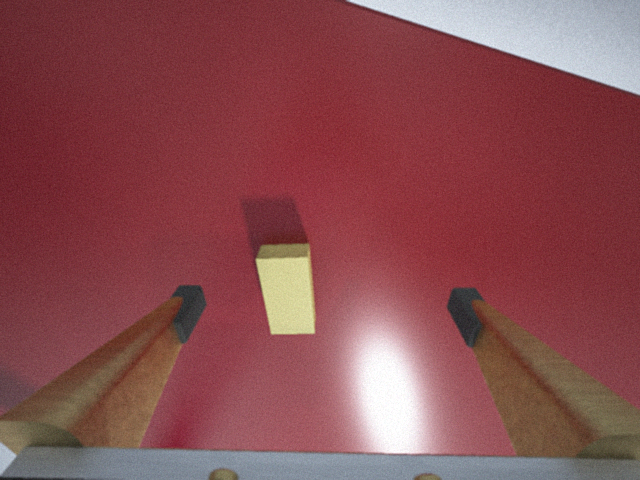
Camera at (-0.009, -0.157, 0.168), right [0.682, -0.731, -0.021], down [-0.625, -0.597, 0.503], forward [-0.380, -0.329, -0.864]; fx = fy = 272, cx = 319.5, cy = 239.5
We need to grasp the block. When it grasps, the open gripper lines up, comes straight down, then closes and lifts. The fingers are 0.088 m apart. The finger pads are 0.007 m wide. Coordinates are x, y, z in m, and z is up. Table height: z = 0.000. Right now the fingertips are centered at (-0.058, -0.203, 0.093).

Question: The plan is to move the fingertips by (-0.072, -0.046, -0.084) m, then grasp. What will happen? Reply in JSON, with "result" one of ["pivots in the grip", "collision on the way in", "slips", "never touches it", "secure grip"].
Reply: {"result": "secure grip"}

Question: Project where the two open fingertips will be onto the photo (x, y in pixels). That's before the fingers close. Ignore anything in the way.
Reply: (249, 304) and (361, 306)

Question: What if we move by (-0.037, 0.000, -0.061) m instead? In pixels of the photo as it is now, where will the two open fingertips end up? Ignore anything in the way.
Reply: (212, 260) and (356, 261)

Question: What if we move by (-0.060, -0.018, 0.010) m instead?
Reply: (160, 406) and (361, 410)

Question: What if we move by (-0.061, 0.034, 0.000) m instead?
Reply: (56, 332) and (270, 335)

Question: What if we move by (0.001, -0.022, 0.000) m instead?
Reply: (255, 323) and (484, 325)
